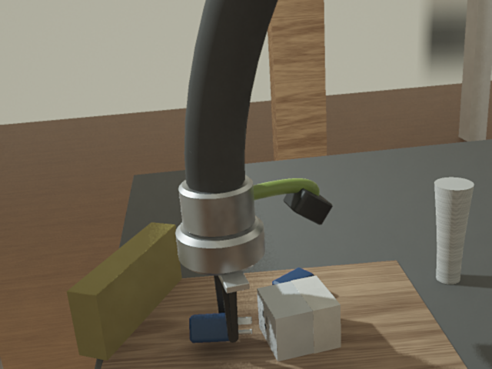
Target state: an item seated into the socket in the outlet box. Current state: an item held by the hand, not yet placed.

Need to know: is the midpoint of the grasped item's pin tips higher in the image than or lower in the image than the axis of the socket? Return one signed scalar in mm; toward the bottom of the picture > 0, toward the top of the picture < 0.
1.2
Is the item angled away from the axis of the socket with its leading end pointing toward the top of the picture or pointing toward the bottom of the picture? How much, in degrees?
Down, 9.1 degrees
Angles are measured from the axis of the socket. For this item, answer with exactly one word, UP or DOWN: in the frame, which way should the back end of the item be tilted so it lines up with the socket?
DOWN
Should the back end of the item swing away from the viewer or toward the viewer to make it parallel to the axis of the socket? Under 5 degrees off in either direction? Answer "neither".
Toward
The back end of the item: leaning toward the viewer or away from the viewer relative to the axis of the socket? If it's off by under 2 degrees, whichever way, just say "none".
Away
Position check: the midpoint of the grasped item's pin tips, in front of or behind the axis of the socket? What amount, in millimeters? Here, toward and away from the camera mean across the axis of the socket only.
Can't tell exactly from this view: somewhere between 6.0 mm in front and 13.0 mm behind. A closer look or another angle would help.
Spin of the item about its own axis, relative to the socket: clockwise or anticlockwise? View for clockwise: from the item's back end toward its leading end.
Anticlockwise
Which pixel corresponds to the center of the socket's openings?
(265,321)
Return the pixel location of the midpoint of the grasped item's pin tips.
(251,325)
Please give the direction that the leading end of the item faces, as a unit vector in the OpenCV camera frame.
[1.00, -0.06, -0.05]
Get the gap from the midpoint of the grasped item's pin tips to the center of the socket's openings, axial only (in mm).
14.5 mm
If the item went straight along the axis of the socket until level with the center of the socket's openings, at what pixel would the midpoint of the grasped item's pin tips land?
(265,322)
